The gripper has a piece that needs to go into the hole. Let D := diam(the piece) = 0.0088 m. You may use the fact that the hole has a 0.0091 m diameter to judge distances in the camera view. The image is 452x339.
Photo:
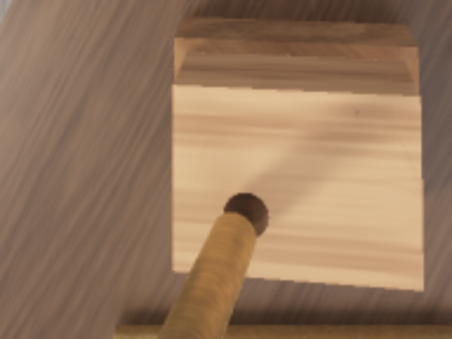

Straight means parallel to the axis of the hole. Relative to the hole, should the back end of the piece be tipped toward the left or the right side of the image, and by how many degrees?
Toward the right side, 8 degrees

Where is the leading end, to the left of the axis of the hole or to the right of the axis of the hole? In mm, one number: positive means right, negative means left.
-1.9

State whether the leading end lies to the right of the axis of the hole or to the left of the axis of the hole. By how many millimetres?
Left, 1.9 mm
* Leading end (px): [233, 236]
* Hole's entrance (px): [246, 216]
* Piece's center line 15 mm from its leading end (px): [215, 280]
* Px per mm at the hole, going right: 5.1
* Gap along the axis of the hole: 7.5 mm
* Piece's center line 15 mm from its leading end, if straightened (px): [227, 286]
